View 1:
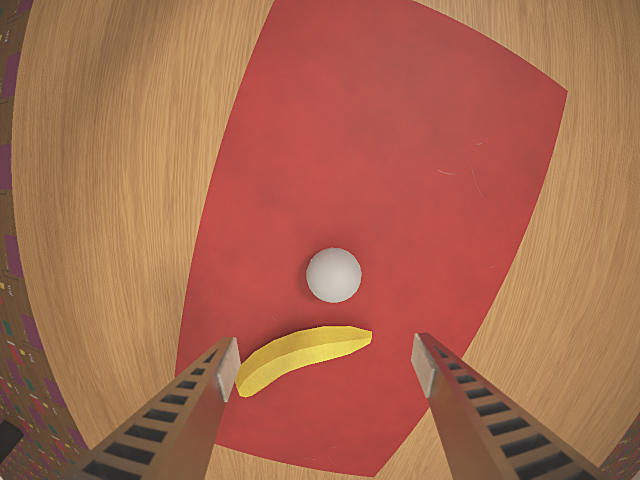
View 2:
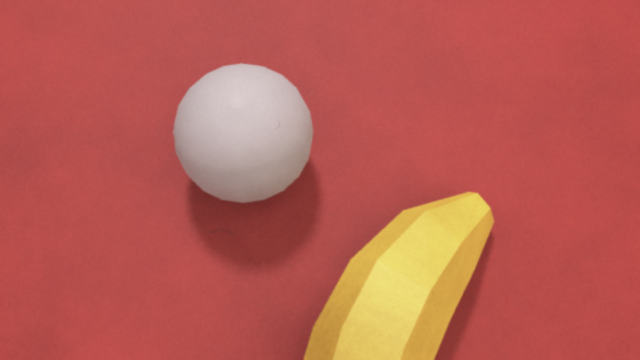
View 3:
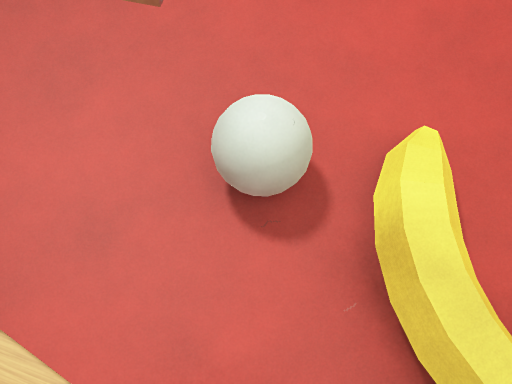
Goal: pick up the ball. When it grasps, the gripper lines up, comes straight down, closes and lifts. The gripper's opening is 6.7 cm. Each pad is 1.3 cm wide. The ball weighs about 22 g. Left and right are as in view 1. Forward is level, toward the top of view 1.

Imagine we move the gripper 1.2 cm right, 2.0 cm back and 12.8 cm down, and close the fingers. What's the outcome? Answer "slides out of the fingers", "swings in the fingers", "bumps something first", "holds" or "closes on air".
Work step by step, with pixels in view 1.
Open fingertips: [296, 277] and [382, 274]
Their height above the table: 1.5 cm
Way in: clear.
The fingers overlap it by 2.6 cm from their tips.
Width at the pads: 4.1 cm
Once gripped, the pads press on it head-on.
Weight: about 22 g
Center of mass: [333, 275], 0.3 cm horizontally from the middle of where it's gripped
The pads can hold that.
Answer: holds
